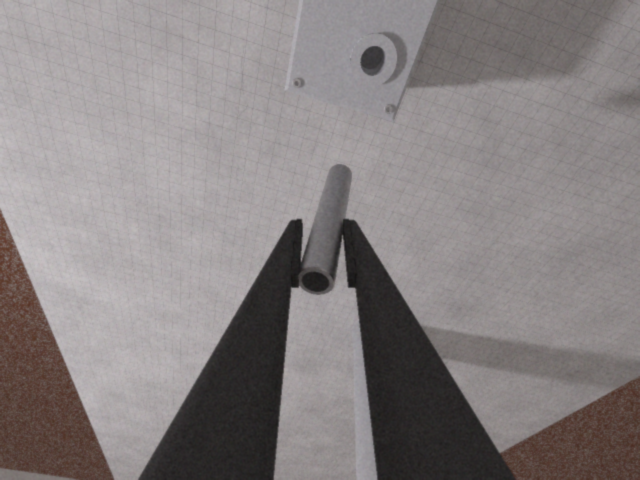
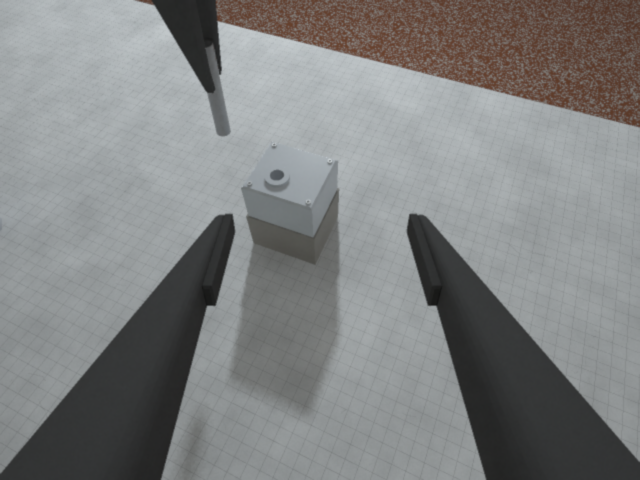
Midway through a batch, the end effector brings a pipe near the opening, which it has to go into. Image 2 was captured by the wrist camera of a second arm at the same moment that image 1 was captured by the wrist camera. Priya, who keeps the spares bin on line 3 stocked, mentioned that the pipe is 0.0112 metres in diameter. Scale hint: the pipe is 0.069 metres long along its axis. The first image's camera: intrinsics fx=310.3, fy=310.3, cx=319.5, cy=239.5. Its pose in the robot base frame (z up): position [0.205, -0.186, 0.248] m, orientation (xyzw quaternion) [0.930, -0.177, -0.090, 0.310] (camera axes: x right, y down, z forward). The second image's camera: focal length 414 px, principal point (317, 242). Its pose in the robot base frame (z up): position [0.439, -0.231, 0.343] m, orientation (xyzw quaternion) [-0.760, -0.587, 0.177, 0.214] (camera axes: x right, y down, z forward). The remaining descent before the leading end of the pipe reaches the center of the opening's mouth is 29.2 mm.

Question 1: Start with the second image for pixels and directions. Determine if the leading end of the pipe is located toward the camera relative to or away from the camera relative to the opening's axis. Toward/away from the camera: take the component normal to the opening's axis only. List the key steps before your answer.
Tip at (223, 131), opening at (277, 175)
Gap along the axis ≈ 29.2 mm
Pushed straight in, it lands at (230, 158)
Its miss has a component of 25.1 px away from the camera
Scale that way ≈ 0.89 px/mm
Offset = 25.1 / 0.89 = 28.2 mm
Answer: Away

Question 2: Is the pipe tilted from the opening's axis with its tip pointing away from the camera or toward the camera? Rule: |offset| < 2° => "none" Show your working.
If it were straight, the pipe would be seen about 49° from end-on
It's seen about 54° from end-on
Its tail end leans 54 - 49 = 5° away from the camera, so its tip points toward the camera
Answer: Toward

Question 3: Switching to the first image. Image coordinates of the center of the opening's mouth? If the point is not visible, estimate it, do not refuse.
(373, 61)

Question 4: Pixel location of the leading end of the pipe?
(340, 175)

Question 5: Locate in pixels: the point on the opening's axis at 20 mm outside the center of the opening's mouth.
(377, 68)

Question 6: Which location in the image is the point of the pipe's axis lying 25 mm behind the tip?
(333, 203)

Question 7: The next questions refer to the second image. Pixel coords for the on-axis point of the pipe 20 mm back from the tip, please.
(218, 109)

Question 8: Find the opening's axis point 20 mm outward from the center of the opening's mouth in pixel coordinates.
(274, 157)

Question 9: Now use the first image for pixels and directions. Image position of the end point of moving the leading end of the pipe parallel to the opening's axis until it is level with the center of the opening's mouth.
(340, 151)
